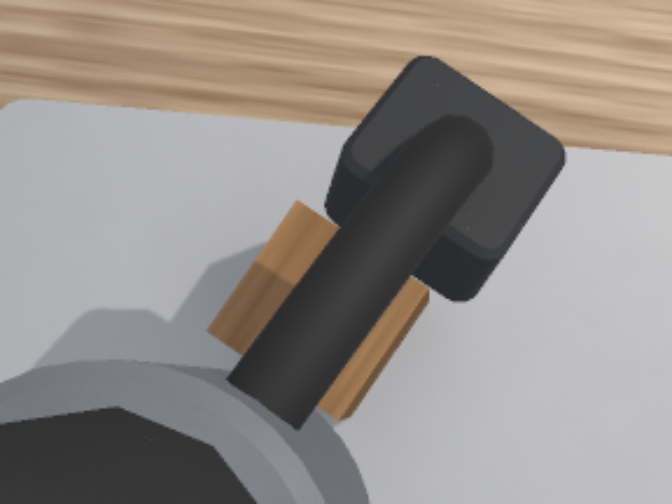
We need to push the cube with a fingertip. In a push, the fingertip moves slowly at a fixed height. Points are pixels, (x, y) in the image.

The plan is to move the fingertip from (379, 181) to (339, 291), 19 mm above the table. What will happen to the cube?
It slides along with almost no turn.
